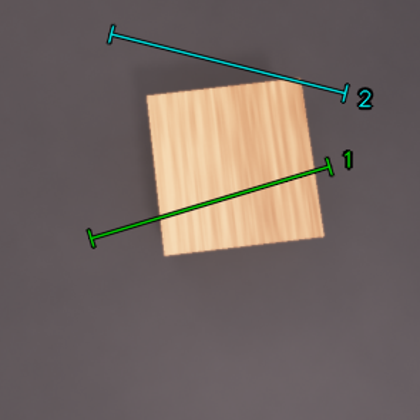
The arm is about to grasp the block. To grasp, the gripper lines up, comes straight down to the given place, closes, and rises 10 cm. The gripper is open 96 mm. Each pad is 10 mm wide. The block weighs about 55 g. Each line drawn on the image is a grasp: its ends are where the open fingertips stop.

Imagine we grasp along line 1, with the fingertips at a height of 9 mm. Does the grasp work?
Yes
